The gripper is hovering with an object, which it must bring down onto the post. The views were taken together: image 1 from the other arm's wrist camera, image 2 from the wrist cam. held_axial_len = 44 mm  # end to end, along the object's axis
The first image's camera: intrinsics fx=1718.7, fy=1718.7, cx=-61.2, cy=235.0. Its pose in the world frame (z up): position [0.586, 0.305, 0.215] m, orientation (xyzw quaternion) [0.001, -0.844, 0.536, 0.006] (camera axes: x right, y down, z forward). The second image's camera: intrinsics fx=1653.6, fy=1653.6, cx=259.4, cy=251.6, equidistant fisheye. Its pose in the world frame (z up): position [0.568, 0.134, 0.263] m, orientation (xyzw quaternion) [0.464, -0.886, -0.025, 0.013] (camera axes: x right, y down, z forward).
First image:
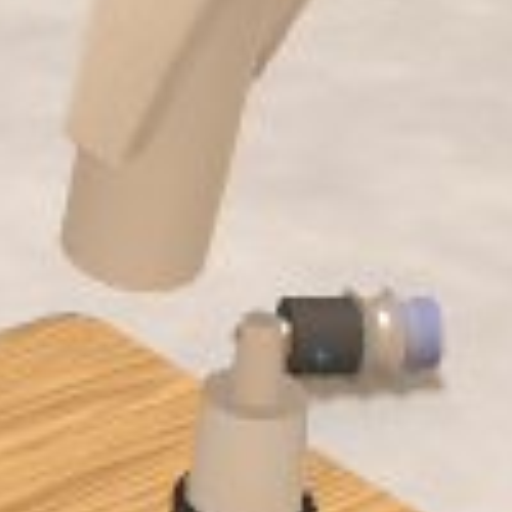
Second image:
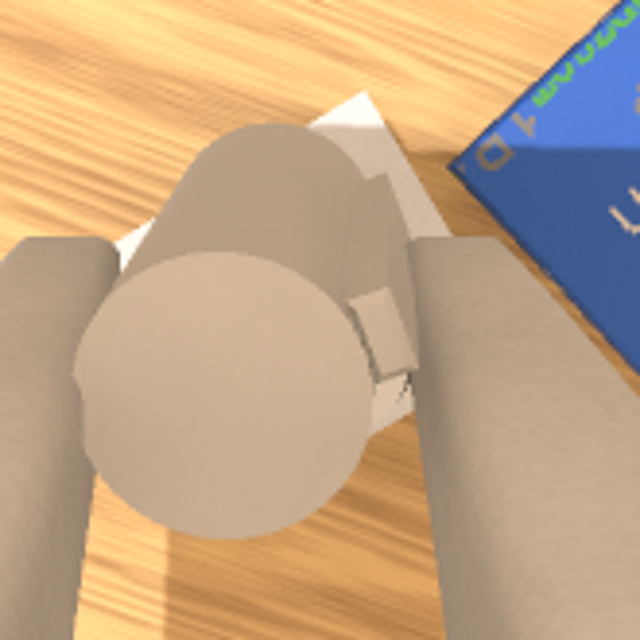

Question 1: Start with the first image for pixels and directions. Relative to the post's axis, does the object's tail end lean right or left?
right
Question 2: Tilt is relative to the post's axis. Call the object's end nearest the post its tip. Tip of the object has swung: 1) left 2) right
1
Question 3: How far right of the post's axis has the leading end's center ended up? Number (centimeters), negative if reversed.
-1.5
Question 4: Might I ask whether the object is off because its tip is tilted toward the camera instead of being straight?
No
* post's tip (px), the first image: [262, 319]
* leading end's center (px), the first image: [132, 250]
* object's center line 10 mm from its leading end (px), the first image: [149, 173]
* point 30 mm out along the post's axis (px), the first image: [288, 59]
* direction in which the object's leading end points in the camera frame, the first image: [-0.11, 0.82, 0.56]
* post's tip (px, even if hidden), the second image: [346, 379]
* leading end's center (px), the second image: [273, 223]
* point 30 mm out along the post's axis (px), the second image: [370, 440]
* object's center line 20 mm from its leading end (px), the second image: [254, 287]
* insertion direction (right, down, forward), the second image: [0.00, -0.06, 1.00]
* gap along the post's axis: 0.7 cm
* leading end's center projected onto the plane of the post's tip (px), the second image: [273, 220]
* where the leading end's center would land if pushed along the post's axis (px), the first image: [128, 307]
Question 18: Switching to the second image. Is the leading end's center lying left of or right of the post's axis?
left
